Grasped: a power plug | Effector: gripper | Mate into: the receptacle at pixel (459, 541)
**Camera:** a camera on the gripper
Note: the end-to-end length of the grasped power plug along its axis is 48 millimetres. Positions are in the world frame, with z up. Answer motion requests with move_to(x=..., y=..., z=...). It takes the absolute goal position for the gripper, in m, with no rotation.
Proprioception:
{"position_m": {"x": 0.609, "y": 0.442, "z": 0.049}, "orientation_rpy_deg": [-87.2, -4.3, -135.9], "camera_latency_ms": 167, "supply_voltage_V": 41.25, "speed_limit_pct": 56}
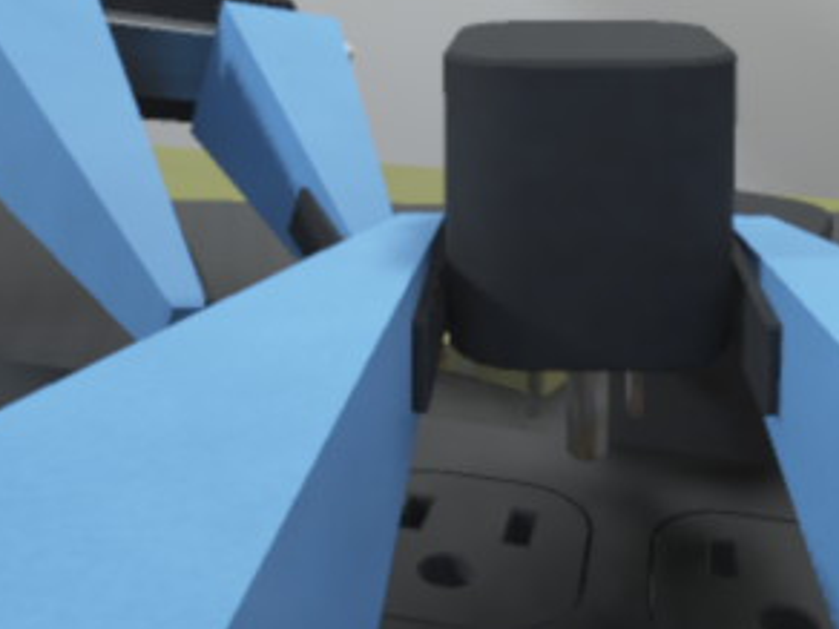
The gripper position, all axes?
{"x": 0.609, "y": 0.442, "z": 0.049}
